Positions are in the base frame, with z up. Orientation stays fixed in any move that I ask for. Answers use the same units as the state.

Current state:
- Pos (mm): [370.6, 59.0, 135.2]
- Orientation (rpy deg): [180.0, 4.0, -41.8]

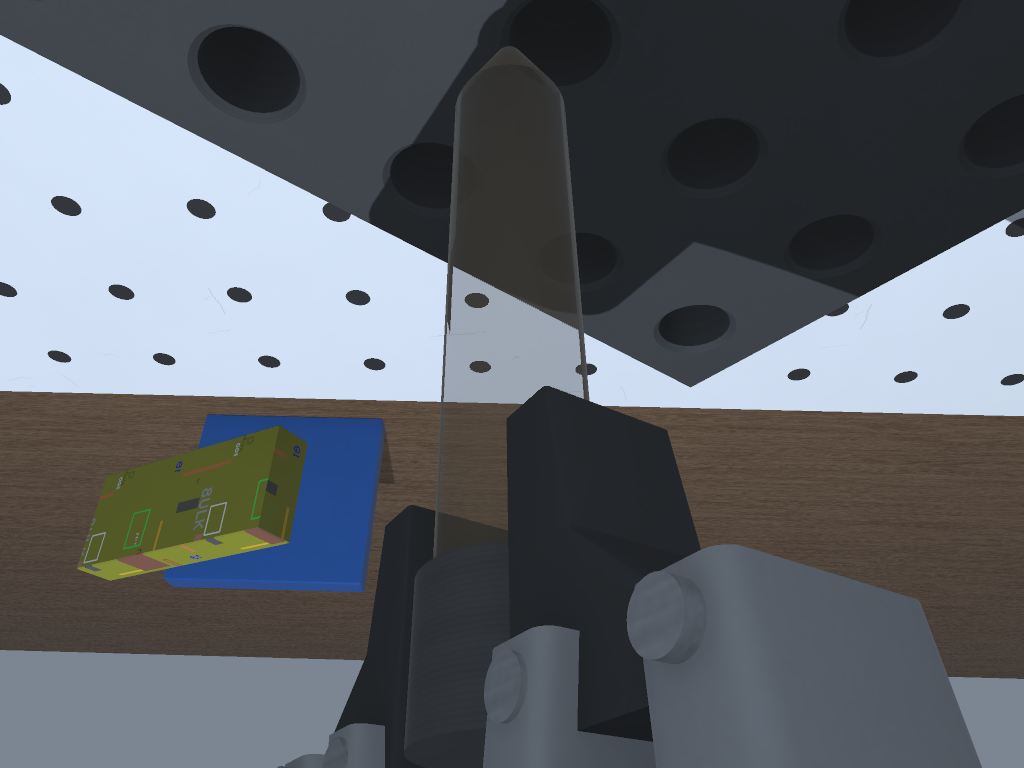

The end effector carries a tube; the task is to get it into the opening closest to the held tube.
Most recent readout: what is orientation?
[180.0, 4.0, -41.8]

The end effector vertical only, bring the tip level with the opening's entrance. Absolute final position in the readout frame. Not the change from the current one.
[370.6, 59.0, 132.3]
